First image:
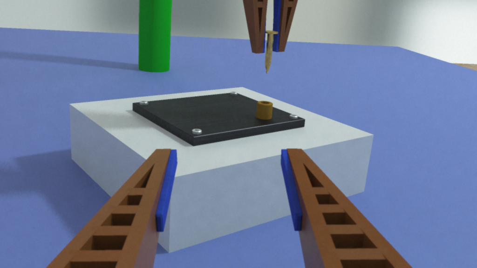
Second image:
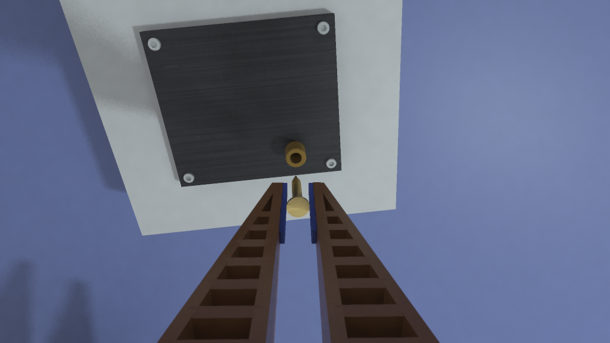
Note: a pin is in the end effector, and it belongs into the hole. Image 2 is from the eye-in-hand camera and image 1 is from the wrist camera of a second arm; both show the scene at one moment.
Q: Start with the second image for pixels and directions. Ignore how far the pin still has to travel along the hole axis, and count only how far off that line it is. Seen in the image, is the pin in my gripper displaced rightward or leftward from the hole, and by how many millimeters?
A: Leftward, 0.8 mm
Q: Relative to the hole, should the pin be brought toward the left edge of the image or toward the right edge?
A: It should be brought toward the right edge.
